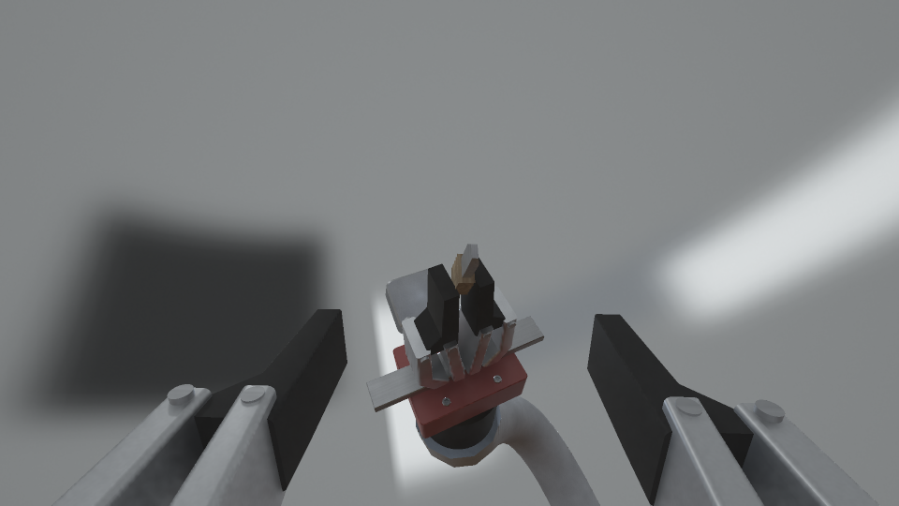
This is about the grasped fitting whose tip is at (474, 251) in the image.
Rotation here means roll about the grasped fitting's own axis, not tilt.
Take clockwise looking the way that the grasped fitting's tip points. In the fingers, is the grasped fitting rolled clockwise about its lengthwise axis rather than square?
No
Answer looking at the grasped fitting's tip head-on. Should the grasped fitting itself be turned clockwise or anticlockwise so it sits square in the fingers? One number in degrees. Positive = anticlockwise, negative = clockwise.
20.1
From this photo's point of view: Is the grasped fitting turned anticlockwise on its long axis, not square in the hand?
No
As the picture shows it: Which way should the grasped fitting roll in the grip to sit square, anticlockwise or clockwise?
Anticlockwise
